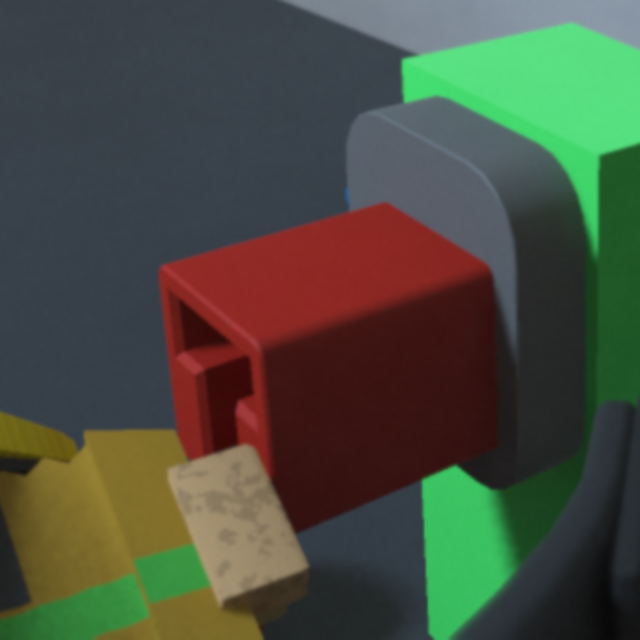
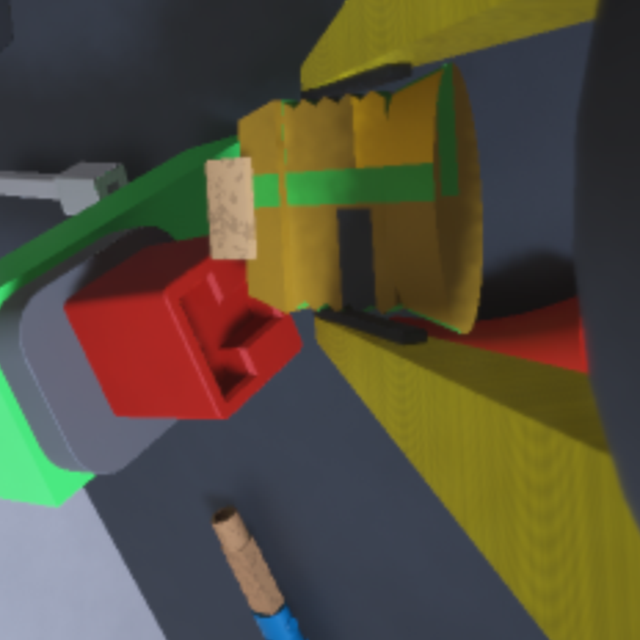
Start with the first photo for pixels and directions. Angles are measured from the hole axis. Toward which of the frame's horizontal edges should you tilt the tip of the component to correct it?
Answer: Toward the top edge

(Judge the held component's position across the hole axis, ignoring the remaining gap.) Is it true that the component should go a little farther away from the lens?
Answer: Yes

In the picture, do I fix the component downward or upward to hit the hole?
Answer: Fix it upward in the picture.

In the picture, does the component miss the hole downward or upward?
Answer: It misses downward in the picture.

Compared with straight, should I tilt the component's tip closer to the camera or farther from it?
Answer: Farther from the camera.
